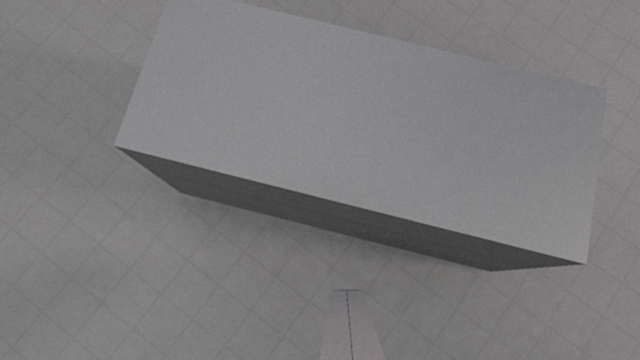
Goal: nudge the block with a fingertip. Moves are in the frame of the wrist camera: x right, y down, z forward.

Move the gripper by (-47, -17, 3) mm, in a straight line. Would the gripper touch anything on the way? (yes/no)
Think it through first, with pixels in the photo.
Path of the gripper's tip: (345, 300) to (187, 239)
Height above the table: 49 mm to 49 mm
Nothing is in the way.
Answer: no
